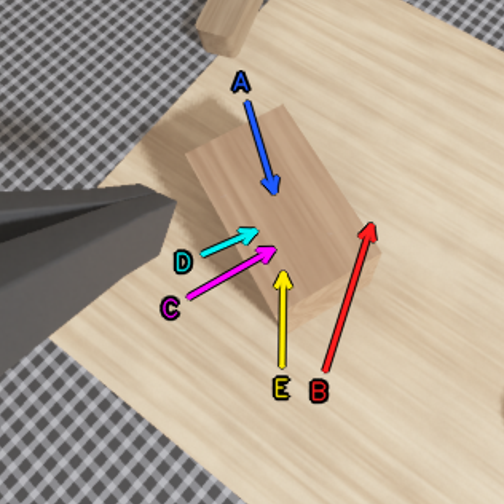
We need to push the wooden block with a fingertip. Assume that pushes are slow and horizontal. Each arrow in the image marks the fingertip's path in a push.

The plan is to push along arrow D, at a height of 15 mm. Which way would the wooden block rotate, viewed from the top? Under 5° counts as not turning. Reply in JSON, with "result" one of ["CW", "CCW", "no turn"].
{"result": "CW"}
